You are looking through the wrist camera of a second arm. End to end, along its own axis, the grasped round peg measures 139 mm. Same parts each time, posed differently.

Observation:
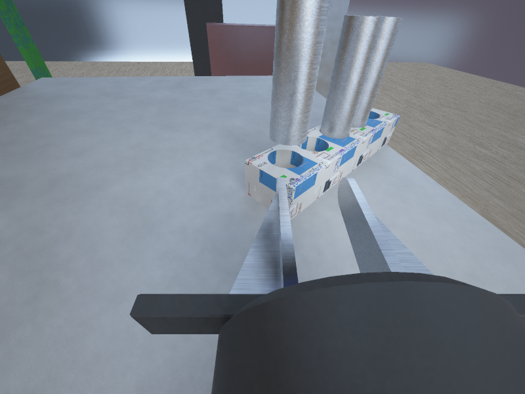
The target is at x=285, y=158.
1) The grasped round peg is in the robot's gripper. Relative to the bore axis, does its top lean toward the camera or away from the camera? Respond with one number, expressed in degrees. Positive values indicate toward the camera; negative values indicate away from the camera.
0
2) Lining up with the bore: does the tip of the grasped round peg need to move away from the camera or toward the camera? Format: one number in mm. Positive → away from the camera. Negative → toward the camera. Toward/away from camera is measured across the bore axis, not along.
-0.3

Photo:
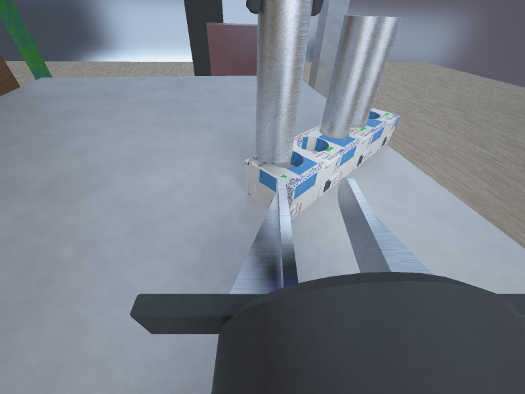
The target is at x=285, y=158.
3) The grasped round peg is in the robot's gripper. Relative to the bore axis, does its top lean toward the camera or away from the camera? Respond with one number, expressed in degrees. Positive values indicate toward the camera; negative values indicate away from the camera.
0
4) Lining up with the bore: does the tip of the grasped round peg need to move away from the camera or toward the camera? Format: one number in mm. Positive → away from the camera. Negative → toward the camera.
6.2

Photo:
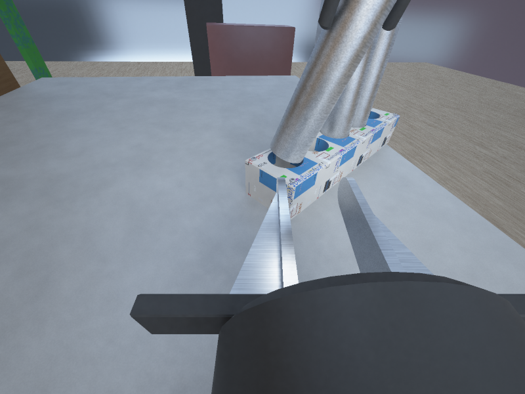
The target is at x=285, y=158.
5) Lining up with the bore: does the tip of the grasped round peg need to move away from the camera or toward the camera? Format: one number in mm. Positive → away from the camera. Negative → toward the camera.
0.2

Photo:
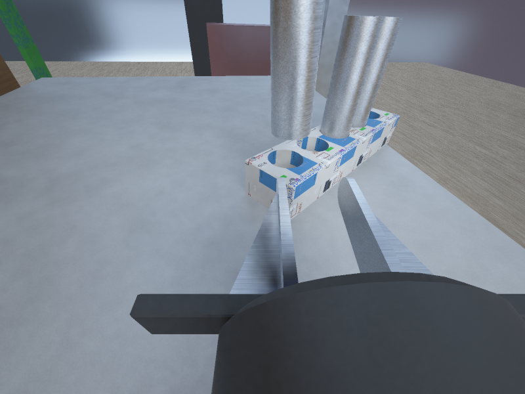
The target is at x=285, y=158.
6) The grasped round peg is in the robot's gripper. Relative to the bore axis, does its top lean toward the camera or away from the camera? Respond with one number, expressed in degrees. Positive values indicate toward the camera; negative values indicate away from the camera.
2
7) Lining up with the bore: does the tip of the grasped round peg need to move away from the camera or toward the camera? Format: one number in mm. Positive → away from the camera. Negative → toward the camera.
3.3

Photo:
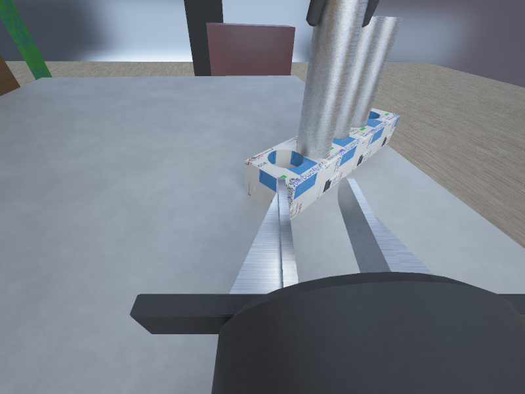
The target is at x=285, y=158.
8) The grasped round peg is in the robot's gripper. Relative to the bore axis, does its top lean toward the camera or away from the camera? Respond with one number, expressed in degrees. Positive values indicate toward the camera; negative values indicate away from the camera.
0
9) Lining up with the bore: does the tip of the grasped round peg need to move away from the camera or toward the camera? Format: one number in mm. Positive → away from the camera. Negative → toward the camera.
-18.9

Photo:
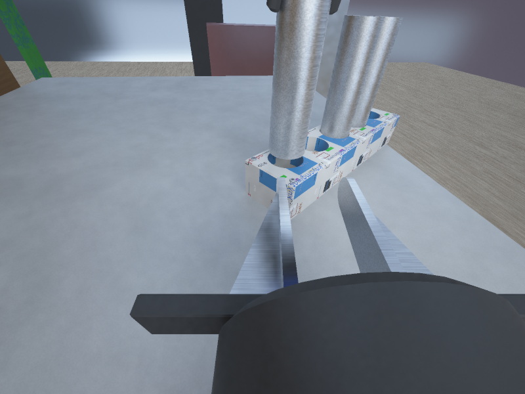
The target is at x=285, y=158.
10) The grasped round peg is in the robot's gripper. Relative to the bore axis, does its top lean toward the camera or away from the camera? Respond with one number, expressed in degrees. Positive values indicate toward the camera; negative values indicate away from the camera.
0
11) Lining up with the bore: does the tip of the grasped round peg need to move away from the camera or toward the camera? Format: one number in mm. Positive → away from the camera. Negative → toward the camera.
0.0

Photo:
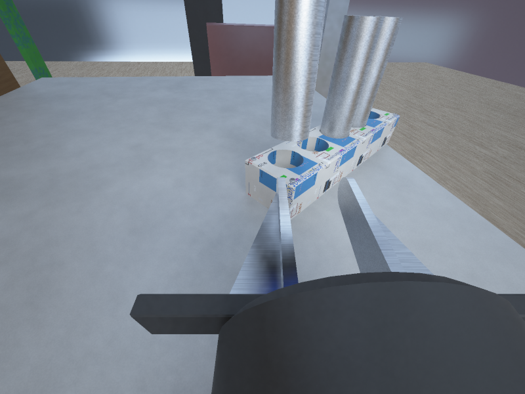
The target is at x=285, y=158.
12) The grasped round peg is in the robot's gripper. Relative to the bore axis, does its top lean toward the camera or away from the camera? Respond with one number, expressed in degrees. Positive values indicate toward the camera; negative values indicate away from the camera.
-7
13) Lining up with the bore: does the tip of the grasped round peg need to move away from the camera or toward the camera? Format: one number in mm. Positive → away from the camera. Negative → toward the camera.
2.2

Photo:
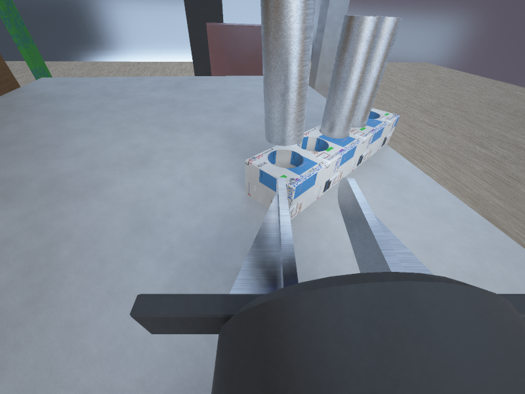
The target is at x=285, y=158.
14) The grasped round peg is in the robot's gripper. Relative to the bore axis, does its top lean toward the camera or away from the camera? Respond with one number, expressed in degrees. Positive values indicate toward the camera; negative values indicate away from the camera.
2
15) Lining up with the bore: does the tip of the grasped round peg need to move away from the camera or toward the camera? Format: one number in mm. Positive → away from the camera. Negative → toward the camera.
4.4
